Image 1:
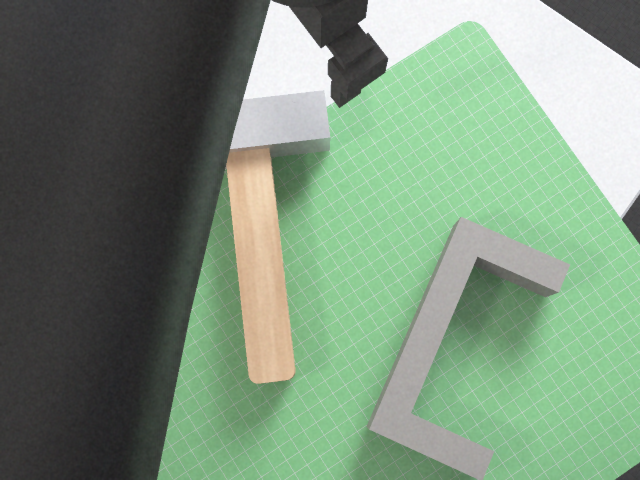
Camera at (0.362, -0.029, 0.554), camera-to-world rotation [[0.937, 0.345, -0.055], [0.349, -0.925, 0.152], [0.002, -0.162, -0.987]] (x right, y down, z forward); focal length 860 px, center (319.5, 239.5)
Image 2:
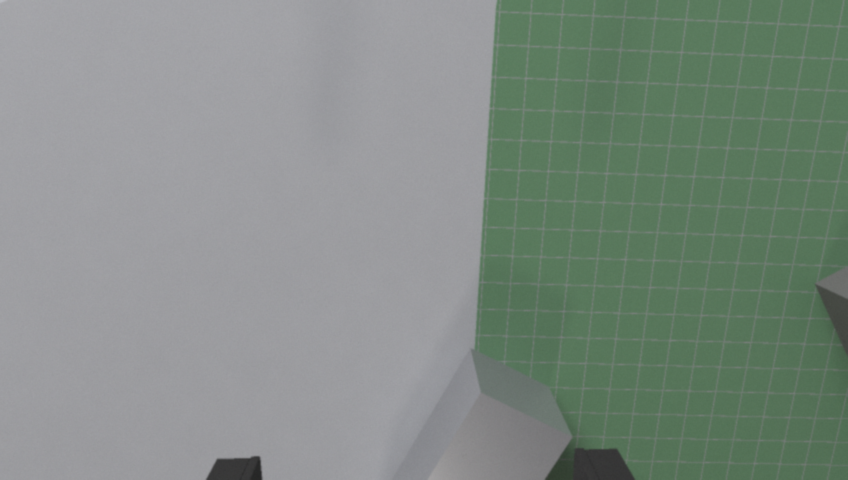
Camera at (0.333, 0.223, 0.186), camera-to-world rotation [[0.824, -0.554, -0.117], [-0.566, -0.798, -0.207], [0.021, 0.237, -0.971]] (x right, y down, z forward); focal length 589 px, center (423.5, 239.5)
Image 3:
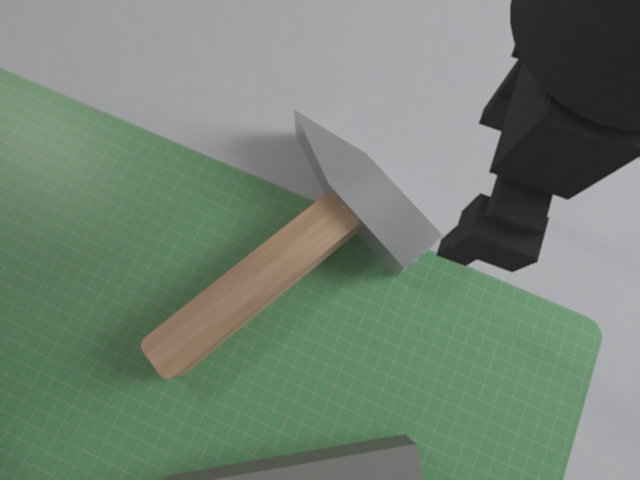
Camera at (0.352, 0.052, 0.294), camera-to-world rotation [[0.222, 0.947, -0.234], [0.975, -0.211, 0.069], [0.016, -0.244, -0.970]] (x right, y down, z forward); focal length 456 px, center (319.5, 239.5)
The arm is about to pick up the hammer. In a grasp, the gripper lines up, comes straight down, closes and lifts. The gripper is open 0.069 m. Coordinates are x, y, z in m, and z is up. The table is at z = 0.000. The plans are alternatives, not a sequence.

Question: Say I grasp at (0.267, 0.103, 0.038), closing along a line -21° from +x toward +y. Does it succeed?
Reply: No.

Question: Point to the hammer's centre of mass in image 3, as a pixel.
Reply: (358, 206)

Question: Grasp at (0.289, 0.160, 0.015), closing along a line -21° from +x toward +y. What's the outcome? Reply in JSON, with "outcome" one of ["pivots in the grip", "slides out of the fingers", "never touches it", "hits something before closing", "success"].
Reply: {"outcome": "never touches it"}
